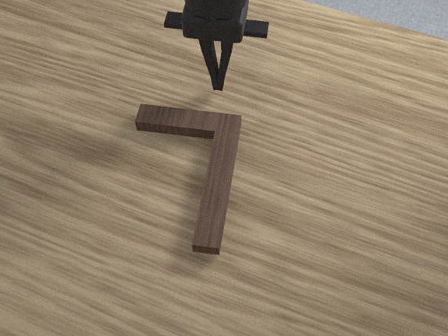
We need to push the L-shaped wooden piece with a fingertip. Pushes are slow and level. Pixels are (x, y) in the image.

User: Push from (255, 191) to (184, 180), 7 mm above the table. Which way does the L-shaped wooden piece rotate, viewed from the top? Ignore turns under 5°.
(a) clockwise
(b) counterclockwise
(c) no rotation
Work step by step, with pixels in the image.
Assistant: In the image, it goes mostly left.
The center of mass is at (203, 157).
The push's line passes below the center of mass.
Pushing left, below the center of mass, turns it clockwise.
Answer: a
